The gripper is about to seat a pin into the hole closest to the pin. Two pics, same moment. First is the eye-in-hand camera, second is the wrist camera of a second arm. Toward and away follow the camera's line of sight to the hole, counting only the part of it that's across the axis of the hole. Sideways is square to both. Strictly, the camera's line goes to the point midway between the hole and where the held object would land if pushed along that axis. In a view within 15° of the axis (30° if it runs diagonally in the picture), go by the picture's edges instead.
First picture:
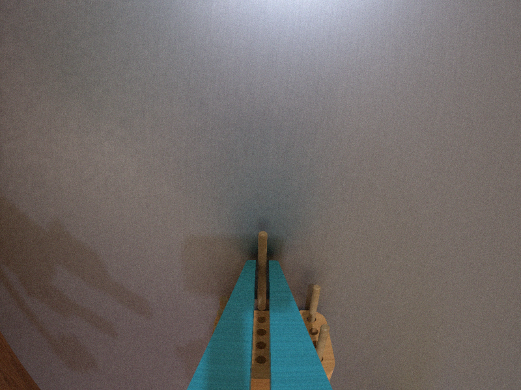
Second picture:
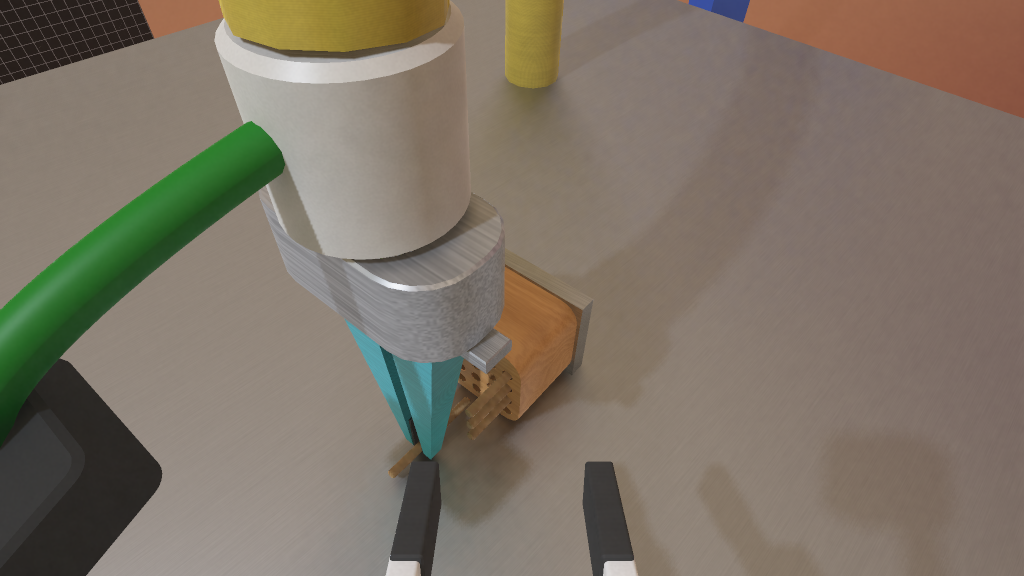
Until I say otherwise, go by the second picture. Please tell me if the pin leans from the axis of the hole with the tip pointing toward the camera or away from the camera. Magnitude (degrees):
0.0°

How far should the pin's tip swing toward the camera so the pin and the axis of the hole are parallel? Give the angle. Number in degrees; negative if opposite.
0.0

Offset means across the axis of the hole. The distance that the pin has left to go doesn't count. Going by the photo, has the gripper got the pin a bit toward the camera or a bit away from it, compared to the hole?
A bit away from the camera, 2.9 mm.

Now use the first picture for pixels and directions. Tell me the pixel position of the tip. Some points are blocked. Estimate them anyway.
(261, 308)

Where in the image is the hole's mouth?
(261, 319)

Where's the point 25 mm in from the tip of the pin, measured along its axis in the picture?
(262, 278)

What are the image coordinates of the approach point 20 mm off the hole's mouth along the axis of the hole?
(261, 297)

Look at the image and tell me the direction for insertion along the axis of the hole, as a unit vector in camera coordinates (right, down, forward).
[-0.01, 0.92, 0.39]

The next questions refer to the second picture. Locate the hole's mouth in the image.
(476, 388)

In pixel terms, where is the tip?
(468, 399)

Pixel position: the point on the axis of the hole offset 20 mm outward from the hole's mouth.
(451, 412)

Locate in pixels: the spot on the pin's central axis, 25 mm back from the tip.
(435, 431)

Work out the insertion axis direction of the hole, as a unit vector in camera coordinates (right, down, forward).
[0.63, -0.56, 0.54]

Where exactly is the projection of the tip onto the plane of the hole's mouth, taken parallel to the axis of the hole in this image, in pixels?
(476, 391)

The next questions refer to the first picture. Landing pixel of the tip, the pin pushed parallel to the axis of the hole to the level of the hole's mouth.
(261, 315)
